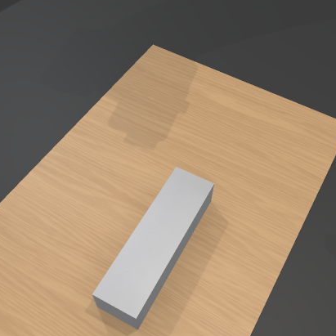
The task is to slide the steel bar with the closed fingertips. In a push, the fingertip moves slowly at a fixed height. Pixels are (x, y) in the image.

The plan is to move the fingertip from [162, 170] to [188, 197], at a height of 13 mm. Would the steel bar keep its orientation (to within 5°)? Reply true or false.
false
